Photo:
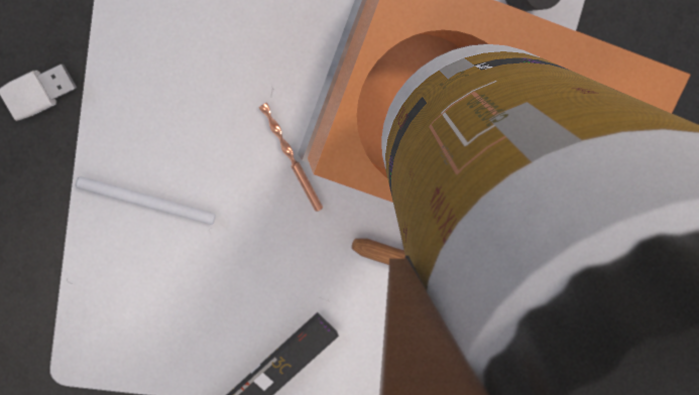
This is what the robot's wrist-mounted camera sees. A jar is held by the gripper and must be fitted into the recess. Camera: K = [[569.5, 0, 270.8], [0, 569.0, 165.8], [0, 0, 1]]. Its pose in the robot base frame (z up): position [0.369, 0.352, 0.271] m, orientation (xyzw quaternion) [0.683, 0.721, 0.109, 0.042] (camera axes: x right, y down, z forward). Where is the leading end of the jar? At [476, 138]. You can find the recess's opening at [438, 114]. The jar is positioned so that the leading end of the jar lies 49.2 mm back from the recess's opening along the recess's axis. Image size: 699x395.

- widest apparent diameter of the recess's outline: 168 px
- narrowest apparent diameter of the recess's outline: 159 px
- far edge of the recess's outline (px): [514, 141]
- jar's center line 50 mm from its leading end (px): [527, 201]
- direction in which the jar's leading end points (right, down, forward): [0.11, -0.32, 0.94]
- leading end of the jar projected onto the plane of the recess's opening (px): [431, 121]

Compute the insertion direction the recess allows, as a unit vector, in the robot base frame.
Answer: [0.03, 0.09, -1.00]

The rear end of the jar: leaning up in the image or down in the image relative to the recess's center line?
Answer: down

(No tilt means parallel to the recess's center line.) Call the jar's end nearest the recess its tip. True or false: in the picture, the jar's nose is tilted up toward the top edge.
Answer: True

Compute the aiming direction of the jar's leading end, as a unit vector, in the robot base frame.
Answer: [-0.12, 0.19, -0.97]

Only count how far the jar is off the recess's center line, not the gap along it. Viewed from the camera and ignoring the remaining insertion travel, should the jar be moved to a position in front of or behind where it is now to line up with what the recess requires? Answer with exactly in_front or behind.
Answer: behind

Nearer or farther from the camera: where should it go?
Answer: farther

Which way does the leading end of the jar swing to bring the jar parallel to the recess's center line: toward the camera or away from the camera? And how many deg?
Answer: toward, 3°

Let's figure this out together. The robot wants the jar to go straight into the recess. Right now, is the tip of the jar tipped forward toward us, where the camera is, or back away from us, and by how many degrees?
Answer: Back away from us, 3 degrees.

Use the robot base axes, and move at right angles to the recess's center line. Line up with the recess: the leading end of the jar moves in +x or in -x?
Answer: -x

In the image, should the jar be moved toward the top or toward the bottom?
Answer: Top

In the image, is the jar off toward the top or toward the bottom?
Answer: Bottom
